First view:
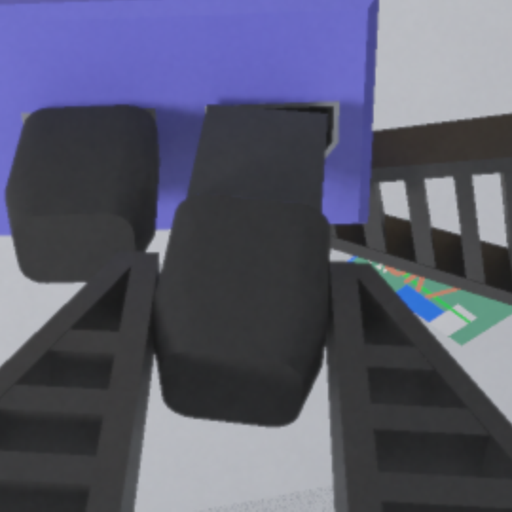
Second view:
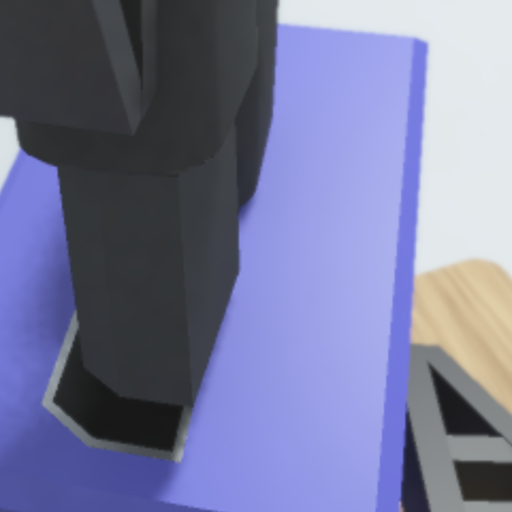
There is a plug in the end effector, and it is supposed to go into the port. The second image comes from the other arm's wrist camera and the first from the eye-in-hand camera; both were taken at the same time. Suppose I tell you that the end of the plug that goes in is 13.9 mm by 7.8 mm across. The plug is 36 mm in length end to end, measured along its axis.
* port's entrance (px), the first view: [272, 137]
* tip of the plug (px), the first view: [265, 133]
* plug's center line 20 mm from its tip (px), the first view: [249, 256]
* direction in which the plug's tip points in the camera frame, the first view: [0.13, -0.56, 0.82]
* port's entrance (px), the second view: [133, 351]
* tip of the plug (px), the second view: [161, 328]
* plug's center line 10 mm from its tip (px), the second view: [151, 206]
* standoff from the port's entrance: 2 mm
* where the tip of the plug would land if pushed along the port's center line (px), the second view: [162, 346]
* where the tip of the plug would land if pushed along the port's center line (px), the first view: [265, 125]

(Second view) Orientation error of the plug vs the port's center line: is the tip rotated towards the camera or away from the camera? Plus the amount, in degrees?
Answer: 9° towards

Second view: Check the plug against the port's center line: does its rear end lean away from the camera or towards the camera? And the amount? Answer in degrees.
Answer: 9° away

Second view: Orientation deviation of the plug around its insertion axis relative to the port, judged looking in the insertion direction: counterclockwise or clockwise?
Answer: clockwise

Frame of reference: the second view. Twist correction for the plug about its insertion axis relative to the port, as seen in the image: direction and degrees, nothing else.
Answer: counterclockwise 3°

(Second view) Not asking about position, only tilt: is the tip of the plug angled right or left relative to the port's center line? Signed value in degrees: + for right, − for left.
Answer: 2

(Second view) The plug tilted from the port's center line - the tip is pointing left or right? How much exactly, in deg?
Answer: 2° right

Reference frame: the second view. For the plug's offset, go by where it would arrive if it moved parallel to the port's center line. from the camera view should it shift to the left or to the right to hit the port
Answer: to the left

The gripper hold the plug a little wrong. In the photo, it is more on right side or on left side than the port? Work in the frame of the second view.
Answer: Right side

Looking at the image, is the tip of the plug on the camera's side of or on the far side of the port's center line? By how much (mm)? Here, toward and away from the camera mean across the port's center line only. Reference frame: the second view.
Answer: 0 mm
